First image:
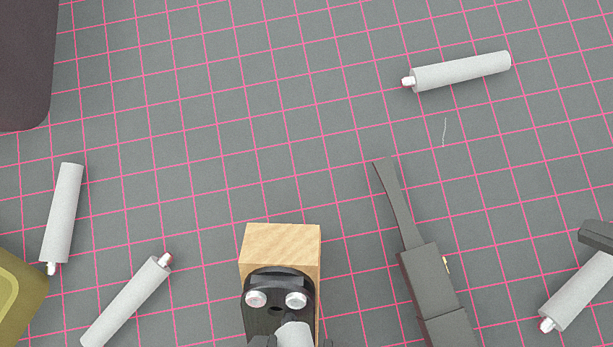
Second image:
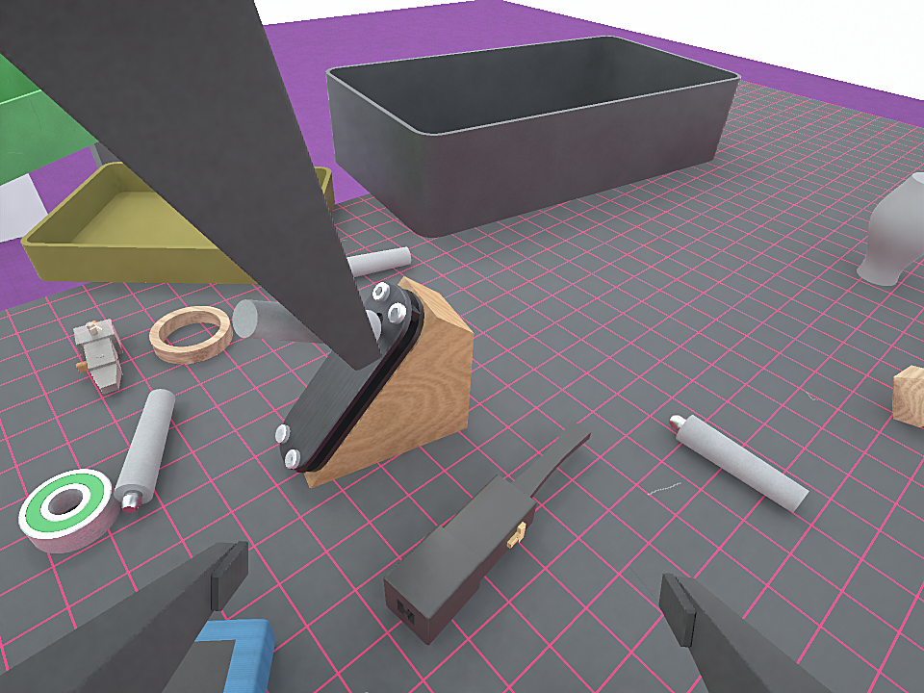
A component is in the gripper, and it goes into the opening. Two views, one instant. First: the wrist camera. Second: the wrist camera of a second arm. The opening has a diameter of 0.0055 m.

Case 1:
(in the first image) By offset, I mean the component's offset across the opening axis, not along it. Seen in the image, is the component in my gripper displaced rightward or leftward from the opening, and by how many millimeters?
Rightward, 3.9 mm
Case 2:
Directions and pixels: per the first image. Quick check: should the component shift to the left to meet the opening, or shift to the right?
It should shift to the left.
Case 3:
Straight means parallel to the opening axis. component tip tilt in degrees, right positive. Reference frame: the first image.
-18
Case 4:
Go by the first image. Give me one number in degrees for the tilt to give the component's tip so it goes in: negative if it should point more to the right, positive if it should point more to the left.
-18°
